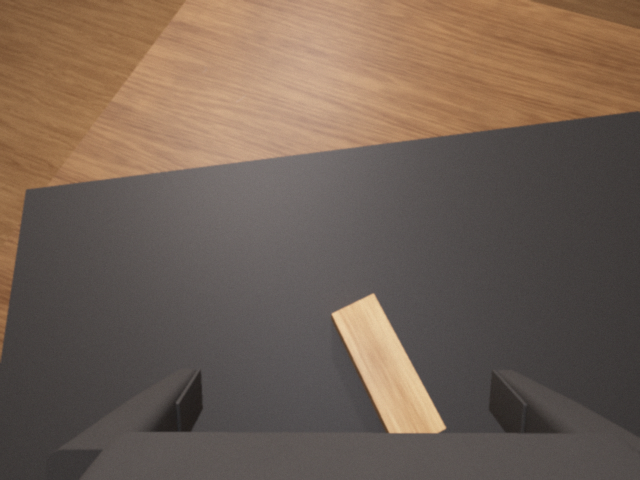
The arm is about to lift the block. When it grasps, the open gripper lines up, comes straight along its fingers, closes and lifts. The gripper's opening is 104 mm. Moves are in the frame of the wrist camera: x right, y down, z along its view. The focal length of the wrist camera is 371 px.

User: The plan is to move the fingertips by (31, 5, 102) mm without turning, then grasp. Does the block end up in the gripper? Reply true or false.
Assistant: false

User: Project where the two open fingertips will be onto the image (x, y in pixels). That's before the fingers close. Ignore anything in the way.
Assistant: (301, 332) and (464, 333)

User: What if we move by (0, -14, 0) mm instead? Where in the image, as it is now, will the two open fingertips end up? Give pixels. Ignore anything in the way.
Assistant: (202, 348) and (490, 349)

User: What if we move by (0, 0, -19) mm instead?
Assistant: (182, 413) and (518, 414)

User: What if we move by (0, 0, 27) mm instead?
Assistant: (221, 364) and (461, 364)

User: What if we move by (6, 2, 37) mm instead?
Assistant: (241, 360) and (467, 361)
